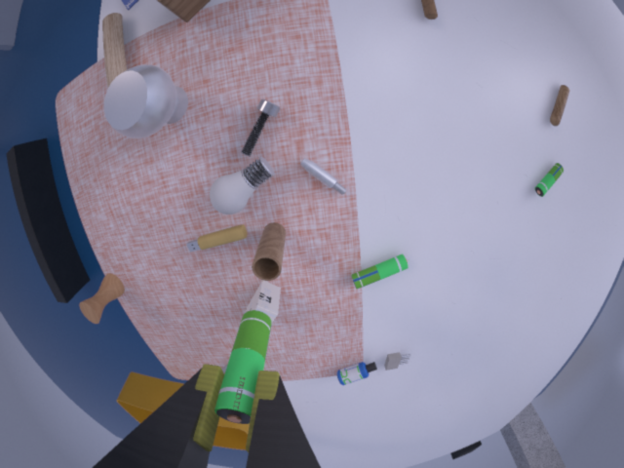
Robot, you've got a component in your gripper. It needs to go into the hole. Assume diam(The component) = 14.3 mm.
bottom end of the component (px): [257, 320]
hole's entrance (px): [266, 268]
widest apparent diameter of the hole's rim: 25 px
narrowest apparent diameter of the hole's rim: 21 px
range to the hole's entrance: 15.2 cm
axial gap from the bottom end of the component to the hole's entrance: 44 mm
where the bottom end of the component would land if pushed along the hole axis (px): [266, 271]
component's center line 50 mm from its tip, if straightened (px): [240, 417]
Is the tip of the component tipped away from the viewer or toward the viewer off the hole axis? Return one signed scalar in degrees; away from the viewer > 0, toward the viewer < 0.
-0.7
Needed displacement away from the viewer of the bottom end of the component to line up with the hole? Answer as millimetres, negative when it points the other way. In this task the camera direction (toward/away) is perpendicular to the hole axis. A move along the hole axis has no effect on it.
-2
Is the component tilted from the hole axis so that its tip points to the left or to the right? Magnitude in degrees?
right, 2.4°
